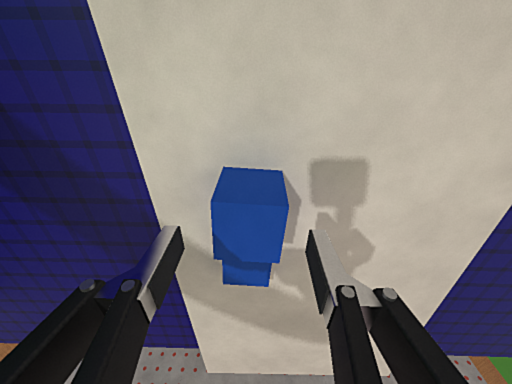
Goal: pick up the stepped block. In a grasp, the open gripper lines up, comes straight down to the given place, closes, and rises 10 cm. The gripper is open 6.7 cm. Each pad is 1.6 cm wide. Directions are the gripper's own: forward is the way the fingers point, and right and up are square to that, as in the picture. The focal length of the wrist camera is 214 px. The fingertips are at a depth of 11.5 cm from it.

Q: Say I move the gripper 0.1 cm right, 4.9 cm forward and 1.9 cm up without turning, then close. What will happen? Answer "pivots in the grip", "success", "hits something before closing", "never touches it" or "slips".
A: slips
